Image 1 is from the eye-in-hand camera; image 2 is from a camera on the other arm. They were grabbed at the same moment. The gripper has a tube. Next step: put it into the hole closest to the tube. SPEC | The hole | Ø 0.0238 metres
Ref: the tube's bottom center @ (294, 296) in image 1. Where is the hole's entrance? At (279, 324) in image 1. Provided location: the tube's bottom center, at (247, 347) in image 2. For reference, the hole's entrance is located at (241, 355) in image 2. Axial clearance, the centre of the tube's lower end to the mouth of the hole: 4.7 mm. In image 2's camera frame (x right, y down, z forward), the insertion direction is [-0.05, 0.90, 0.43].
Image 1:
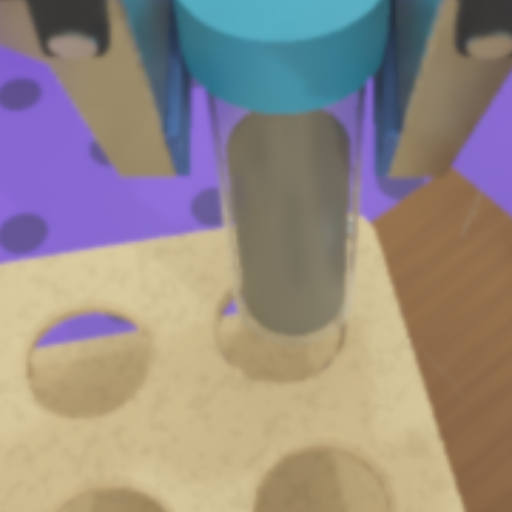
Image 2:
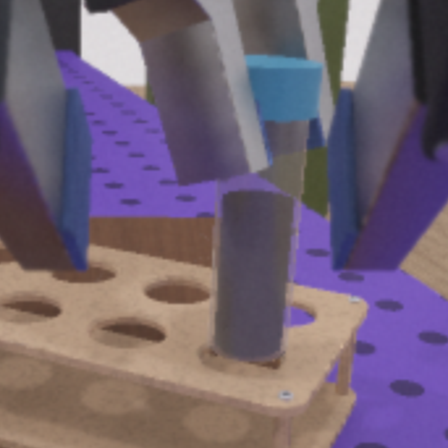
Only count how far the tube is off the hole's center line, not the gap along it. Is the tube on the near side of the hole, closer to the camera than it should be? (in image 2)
Yes
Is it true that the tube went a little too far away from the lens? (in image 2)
No
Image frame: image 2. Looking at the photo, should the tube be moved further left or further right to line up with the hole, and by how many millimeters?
Further left, 2 mm
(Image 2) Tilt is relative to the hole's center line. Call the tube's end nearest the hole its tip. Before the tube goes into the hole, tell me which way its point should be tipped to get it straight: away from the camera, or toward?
Away
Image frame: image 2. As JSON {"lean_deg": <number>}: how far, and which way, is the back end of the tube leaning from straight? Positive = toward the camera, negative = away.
{"lean_deg": -2}
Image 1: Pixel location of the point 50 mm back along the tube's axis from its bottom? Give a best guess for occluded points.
(287, 122)
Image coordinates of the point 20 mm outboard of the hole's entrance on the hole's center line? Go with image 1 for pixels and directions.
(279, 267)
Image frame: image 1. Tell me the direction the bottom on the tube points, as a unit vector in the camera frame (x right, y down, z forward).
[0.03, 0.56, 0.83]
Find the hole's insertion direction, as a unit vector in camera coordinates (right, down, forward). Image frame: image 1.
[0.00, 0.57, 0.82]
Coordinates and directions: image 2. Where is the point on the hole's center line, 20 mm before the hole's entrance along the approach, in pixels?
(245, 292)
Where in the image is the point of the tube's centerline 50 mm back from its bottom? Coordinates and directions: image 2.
(260, 177)
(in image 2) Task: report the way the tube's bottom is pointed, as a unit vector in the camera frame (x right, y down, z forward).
[-0.05, 0.92, 0.40]
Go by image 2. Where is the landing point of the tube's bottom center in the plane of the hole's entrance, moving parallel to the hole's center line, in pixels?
(246, 362)
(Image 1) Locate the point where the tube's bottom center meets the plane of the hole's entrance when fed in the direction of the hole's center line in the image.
(294, 308)
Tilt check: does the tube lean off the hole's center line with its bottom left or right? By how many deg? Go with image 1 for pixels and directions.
Right, 2 degrees
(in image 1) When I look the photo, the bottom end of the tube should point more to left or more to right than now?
left
